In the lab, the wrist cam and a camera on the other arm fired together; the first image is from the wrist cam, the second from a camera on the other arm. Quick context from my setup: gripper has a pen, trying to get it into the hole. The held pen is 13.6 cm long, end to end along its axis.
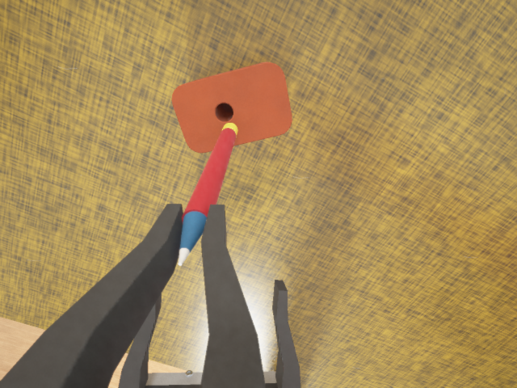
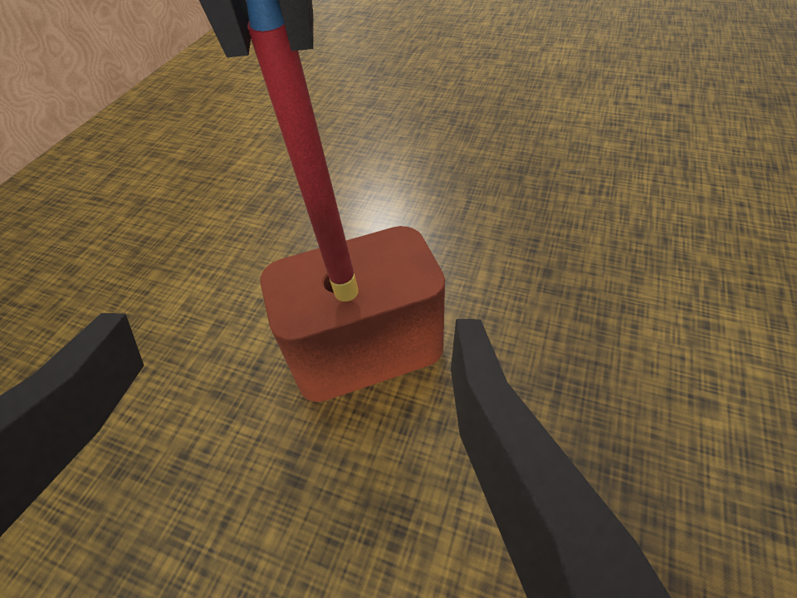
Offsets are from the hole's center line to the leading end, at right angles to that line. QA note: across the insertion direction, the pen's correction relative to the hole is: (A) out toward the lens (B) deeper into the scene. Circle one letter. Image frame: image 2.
B

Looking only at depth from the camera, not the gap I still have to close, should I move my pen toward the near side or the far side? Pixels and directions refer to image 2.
Toward the far side.

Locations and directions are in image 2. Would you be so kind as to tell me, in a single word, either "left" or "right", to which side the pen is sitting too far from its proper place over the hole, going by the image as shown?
right

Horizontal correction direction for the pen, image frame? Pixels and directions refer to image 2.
left

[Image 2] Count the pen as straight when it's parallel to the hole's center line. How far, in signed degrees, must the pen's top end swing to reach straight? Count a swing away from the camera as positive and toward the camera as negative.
+3.7°

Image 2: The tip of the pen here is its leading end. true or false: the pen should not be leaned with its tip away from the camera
true

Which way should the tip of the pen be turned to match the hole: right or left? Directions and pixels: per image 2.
Left
